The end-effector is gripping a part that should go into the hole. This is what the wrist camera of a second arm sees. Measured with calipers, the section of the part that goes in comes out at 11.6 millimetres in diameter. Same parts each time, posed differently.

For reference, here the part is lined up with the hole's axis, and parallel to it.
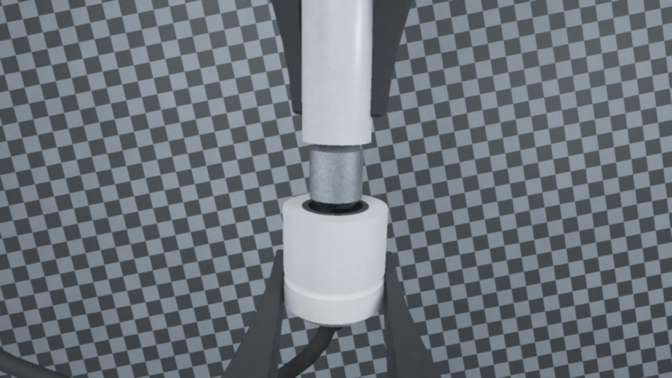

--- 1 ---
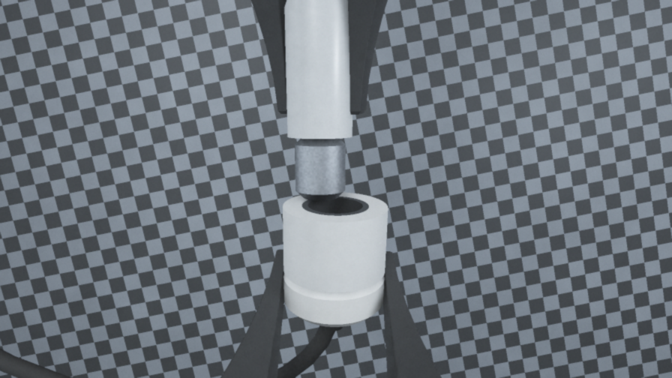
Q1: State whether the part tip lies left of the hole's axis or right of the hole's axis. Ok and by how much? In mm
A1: 3.4 mm left
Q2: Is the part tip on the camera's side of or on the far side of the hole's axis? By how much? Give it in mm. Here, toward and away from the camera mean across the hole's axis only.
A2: 5.4 mm to the far side
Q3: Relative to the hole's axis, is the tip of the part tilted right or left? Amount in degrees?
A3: 1.0 degrees right
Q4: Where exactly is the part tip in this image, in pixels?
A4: [320, 196]
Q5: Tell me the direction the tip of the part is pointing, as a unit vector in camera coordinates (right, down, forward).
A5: [0.00, 0.98, 0.19]
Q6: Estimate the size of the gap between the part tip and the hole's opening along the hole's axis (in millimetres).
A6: 0.4

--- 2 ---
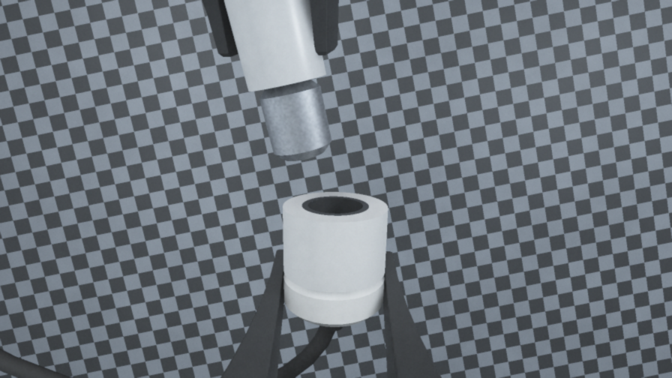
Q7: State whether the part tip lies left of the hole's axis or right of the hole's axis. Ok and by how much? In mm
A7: 6.5 mm left
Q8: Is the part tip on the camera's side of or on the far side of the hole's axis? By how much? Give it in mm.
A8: 6.8 mm to the camera's side
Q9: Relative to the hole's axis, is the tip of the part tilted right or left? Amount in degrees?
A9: 12.8 degrees right
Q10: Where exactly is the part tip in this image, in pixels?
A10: [304, 154]
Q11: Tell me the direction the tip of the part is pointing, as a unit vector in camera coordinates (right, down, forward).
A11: [0.20, 0.93, 0.32]
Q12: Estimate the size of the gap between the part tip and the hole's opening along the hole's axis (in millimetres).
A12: 12.4

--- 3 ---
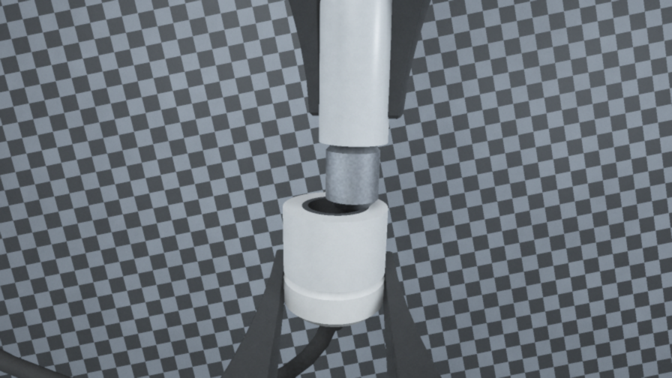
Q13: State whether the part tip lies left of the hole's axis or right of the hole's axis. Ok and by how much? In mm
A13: 3.6 mm right
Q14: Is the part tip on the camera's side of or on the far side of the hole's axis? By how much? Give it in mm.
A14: 0.3 mm to the far side
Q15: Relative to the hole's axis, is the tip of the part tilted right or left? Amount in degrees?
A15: 0.0 degrees
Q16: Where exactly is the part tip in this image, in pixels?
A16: [351, 204]
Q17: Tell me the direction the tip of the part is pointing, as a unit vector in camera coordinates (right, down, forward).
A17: [-0.02, 0.97, 0.25]
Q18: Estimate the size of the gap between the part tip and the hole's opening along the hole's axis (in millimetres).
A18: 0.1

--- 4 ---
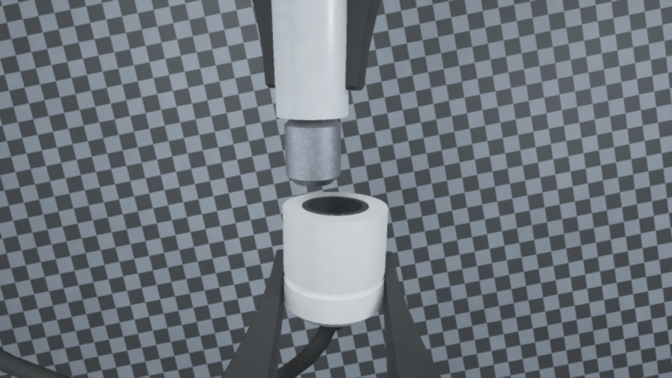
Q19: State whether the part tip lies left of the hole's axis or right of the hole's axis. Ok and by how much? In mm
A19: 4.8 mm left
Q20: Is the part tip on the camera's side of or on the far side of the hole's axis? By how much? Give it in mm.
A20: 1.1 mm to the camera's side
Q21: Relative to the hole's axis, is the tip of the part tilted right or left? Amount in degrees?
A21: 1.1 degrees right
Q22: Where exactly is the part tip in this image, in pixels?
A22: [313, 181]
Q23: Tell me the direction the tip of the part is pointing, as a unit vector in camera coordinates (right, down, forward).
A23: [0.00, 0.96, 0.28]
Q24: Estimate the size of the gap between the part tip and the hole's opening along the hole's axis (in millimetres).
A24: 5.6

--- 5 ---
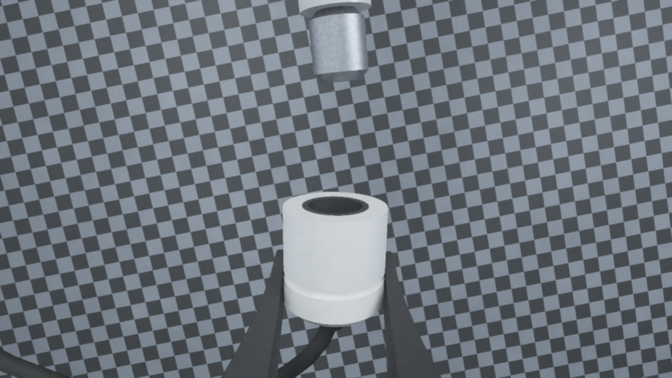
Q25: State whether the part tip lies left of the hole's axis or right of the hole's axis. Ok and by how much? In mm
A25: 0.9 mm right
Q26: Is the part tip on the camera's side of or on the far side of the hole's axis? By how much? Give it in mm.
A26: 3.2 mm to the far side
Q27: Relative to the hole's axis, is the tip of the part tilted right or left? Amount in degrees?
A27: 6.9 degrees right
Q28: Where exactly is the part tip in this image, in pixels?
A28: [342, 81]
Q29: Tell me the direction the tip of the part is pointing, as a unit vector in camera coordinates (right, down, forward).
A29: [0.10, 0.97, 0.24]
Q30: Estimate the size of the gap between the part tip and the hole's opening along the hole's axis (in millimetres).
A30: 26.6

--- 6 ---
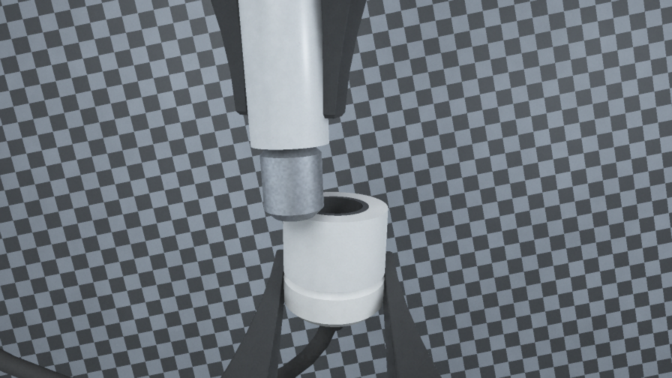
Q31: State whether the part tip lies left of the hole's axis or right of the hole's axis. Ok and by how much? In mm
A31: 8.5 mm left
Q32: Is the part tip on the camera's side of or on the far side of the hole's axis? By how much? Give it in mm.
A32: 9.6 mm to the camera's side
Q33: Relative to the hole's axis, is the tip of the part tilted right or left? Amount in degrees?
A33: 3.0 degrees right
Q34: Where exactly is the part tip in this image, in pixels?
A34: [294, 215]
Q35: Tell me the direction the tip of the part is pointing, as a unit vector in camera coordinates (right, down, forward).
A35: [0.03, 0.97, 0.23]
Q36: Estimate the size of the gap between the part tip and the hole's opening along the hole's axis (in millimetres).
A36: 0.8

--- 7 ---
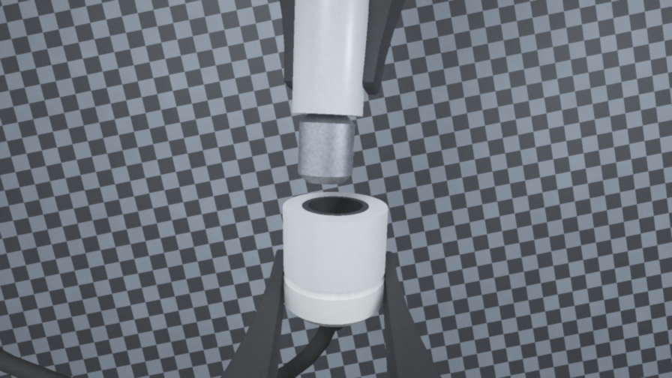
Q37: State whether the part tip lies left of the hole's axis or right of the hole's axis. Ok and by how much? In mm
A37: 2.4 mm left
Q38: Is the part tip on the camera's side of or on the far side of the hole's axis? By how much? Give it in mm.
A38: 1.8 mm to the camera's side
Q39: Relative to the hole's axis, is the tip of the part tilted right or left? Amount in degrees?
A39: 1.6 degrees left
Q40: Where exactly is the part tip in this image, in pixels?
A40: [324, 181]
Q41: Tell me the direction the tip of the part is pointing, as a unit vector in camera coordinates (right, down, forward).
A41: [-0.04, 0.99, 0.16]
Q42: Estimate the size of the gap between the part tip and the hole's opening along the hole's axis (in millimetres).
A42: 5.8
